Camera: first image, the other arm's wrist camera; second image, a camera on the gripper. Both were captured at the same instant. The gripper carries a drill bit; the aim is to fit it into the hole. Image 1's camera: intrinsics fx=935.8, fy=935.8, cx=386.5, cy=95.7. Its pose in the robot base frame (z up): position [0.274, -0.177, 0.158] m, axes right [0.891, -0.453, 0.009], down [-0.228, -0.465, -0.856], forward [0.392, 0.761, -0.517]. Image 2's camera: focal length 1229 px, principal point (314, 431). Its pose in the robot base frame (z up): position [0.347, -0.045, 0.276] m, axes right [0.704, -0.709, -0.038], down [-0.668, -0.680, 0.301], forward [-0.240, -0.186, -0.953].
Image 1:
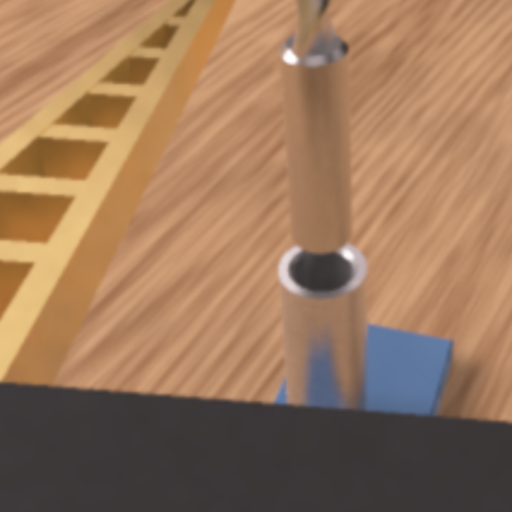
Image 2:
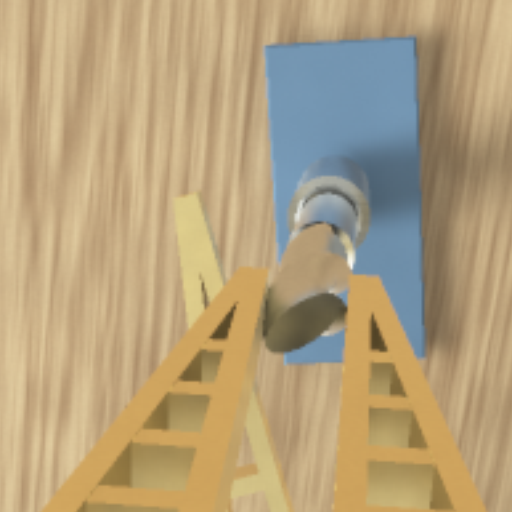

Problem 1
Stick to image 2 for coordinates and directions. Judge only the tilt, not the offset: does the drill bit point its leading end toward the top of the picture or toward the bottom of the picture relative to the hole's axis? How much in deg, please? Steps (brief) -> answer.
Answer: Leading end at (328, 222)
50 mm back along its center line: (315, 272)
If it were straight, that would be at (318, 272)
The difference has a component of 0.3 px toward the top of the picture
At about 7.12 px/mm, that's 0.3 / 7.12 = 0.0 mm
Its back end leans asin(0.0 / 50) = 0° that way
=> 0 degrees
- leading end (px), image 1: (322, 237)
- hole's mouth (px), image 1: (322, 267)
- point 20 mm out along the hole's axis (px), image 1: (319, 173)
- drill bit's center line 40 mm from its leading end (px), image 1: (313, 26)
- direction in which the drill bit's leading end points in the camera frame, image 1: [0.00, 0.86, 0.51]
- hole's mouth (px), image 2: (328, 218)
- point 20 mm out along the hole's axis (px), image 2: (325, 234)
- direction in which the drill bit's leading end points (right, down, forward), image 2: [0.05, -0.30, 0.95]
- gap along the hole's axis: 6.6 mm
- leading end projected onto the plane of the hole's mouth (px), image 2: (329, 217)
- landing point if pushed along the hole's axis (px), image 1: (323, 267)
